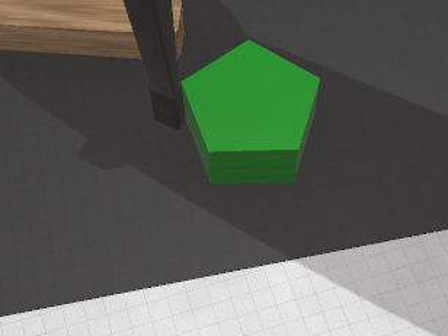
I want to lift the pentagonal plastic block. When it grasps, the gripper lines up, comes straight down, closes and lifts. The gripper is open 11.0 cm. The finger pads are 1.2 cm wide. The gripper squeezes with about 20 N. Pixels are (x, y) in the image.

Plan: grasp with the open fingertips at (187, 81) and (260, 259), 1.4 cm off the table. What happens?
It's held firmly, and lifts cleanly.
